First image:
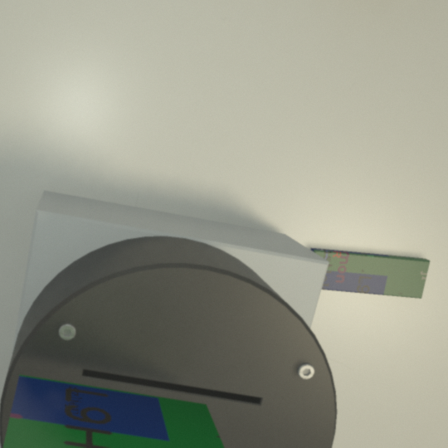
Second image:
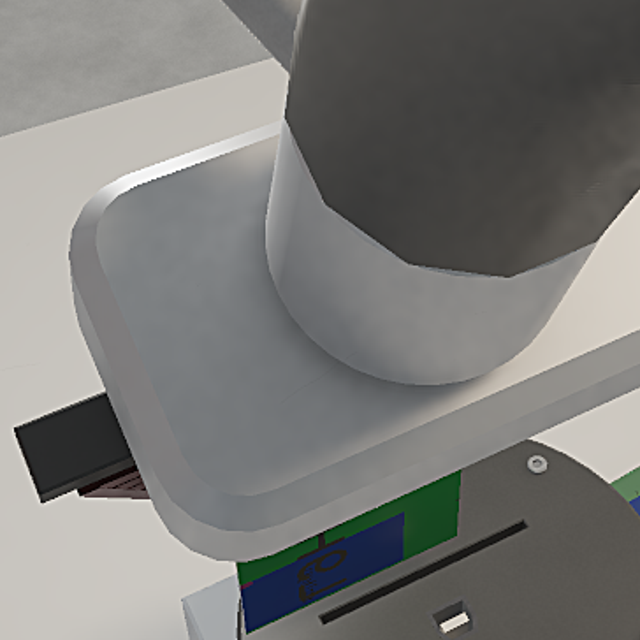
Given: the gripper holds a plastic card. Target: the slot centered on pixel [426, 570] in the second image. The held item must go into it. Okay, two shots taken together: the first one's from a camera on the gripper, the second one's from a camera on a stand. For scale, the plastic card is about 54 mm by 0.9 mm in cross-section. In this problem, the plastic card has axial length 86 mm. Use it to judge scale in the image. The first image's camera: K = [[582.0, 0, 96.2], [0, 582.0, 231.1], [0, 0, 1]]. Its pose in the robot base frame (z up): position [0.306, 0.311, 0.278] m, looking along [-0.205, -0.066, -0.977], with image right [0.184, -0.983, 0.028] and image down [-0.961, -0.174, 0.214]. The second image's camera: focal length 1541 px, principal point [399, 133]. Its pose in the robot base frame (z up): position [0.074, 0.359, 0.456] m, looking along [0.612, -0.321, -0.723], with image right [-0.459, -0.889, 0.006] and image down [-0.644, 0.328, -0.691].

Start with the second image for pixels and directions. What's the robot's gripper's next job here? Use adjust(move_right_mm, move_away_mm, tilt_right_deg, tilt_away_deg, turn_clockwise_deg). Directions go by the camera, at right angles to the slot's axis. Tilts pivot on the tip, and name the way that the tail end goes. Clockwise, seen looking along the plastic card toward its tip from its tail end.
adjust(17.0, 8.1, 0, 0, 0)
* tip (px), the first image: [113, 390]
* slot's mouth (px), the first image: [172, 387]
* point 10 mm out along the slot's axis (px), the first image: [178, 404]
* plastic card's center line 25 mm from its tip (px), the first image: [119, 440]
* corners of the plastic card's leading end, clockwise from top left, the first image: [24, 374], [201, 403], [200, 405], [23, 377]
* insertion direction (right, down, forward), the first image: [-0.03, -0.21, 0.98]
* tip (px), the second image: [353, 583]
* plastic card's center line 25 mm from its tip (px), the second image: [351, 528]
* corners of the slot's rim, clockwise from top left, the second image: [320, 615], [522, 520], [526, 527], [324, 623]
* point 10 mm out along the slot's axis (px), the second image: [426, 549]
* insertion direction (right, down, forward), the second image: [-0.01, 0.69, 0.72]
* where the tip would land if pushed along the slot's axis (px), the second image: [354, 601]
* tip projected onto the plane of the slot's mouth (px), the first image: [111, 375]
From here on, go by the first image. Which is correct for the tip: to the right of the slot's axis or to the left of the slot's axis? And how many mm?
left, 17.1 mm
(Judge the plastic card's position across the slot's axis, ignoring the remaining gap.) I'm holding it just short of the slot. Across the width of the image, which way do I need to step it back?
To the right.
